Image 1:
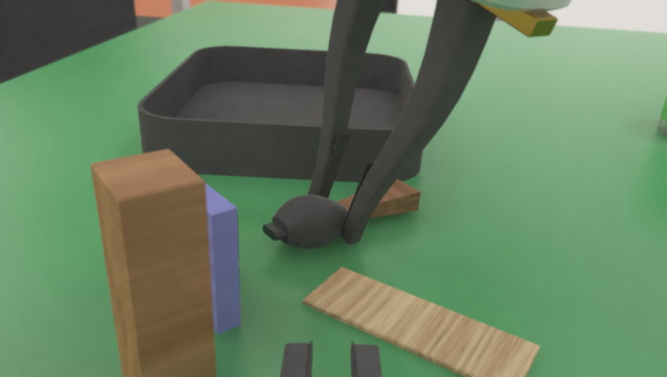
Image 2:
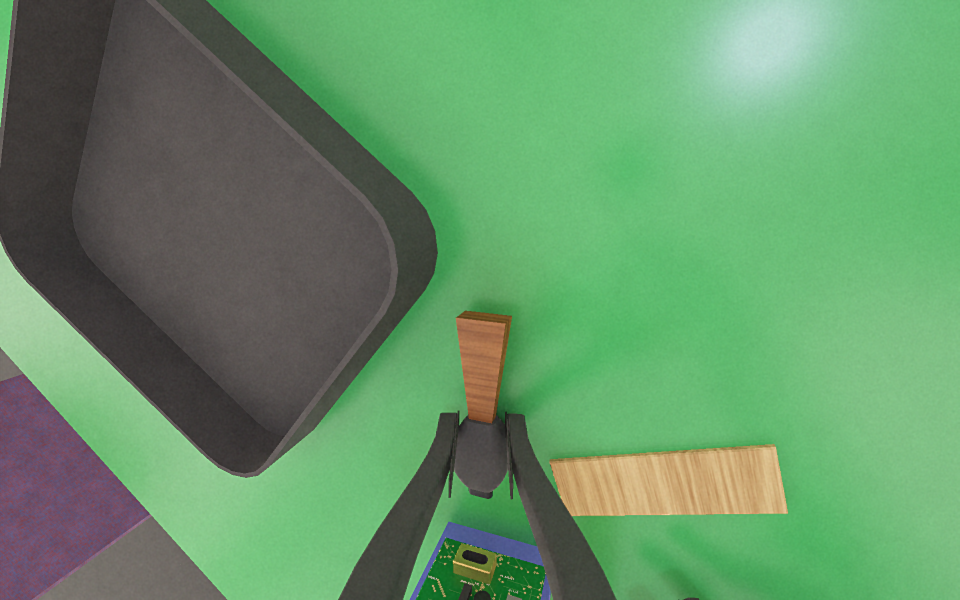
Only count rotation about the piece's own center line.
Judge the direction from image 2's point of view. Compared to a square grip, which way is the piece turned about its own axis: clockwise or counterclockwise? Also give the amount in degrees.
clockwise, 18°
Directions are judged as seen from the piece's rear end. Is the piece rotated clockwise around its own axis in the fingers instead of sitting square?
yes
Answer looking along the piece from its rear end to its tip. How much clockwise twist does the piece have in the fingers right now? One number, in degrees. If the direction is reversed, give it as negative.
+18
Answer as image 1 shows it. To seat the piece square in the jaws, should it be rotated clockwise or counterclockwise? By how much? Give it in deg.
clockwise, 18°
